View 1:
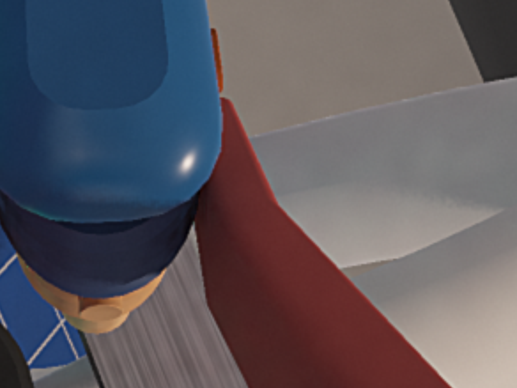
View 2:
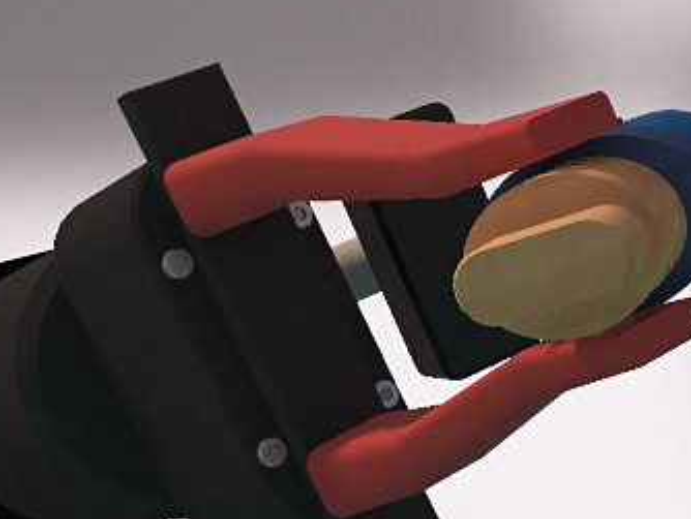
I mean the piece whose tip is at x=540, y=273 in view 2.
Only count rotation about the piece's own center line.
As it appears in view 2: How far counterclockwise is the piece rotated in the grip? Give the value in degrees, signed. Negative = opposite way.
-4
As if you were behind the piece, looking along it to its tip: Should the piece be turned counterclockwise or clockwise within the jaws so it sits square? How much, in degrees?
4 deg clockwise
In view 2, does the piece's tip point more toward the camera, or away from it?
Toward
